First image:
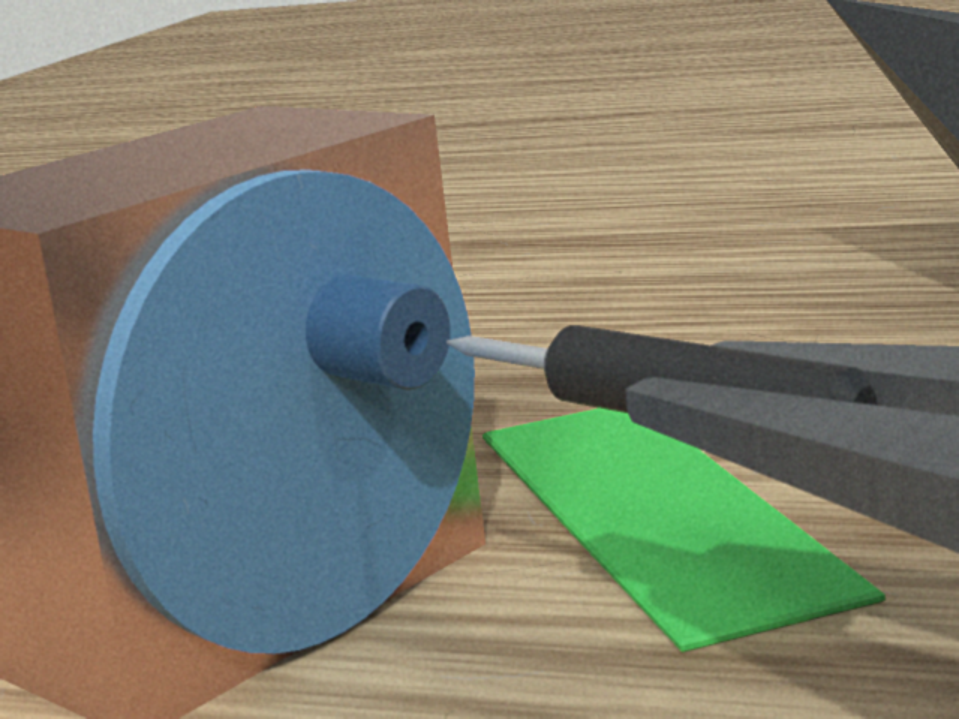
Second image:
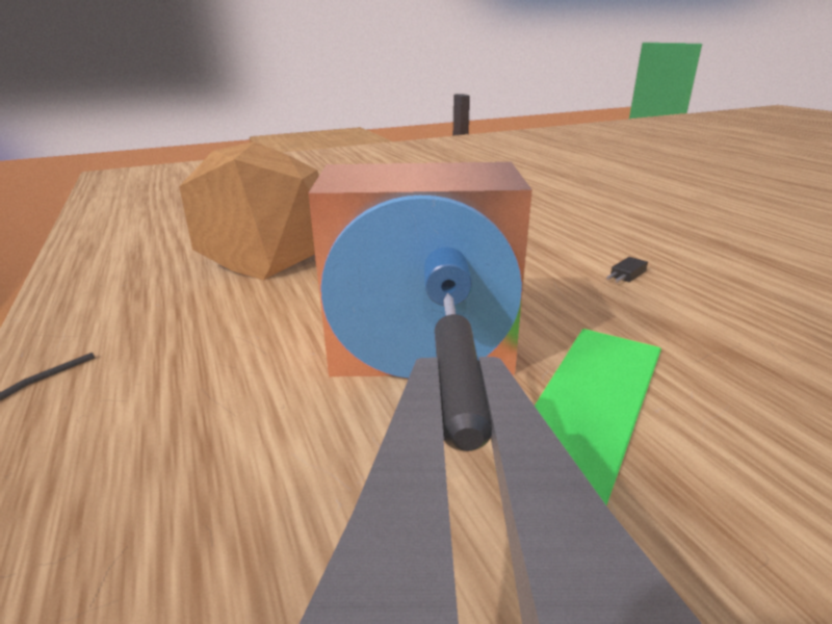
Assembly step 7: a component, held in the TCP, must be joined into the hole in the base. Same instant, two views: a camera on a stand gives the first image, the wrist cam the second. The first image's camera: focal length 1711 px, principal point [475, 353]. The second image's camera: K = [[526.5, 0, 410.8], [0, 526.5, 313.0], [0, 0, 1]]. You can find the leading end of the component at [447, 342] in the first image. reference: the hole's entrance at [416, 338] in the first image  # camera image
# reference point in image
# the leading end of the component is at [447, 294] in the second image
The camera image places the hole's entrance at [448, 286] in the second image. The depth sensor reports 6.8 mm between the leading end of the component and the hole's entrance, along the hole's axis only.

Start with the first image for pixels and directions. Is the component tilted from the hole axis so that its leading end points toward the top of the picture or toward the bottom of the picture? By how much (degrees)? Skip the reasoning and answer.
0°
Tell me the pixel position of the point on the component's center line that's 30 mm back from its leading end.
[618, 371]
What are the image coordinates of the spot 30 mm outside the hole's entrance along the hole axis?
[580, 366]
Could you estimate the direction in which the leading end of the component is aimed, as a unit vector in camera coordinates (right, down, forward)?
[-0.74, -0.13, 0.66]
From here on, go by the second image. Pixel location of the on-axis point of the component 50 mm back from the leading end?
[461, 393]
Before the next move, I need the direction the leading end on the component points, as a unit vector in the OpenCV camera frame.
[0.00, -0.48, 0.88]
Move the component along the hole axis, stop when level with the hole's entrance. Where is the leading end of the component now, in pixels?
[446, 284]
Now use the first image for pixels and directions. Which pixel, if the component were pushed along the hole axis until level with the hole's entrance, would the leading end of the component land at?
[412, 336]
